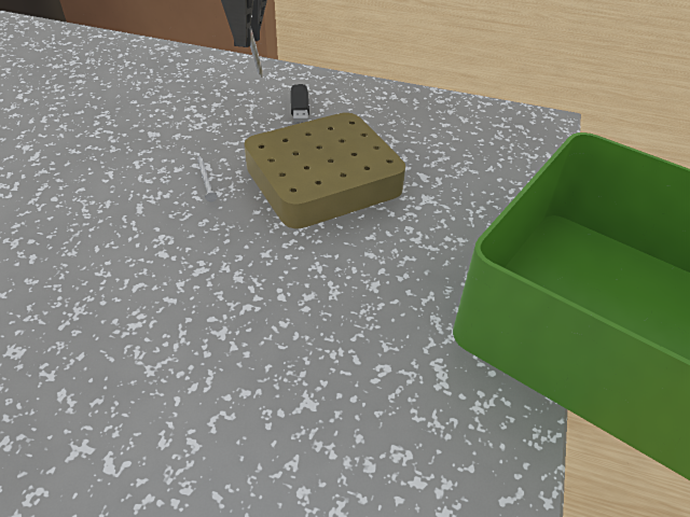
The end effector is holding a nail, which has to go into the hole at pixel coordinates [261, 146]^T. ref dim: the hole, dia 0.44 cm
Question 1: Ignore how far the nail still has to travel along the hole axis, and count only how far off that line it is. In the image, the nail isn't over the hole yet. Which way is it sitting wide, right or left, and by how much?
Right, 4 mm
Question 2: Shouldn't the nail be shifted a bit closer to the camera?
Yes
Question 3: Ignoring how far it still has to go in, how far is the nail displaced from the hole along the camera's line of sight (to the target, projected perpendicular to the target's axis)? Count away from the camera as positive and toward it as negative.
+14 mm
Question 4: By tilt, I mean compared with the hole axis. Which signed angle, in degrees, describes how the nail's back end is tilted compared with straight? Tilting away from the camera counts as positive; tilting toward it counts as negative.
-19°
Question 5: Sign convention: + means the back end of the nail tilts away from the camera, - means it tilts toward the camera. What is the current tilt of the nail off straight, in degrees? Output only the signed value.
-19
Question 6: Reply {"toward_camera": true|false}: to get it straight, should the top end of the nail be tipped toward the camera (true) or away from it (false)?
{"toward_camera": false}
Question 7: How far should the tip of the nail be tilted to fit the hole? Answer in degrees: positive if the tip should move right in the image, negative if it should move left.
-8°
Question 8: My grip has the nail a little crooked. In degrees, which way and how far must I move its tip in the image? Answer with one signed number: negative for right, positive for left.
8°
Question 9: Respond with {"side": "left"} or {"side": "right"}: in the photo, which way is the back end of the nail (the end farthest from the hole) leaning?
{"side": "left"}
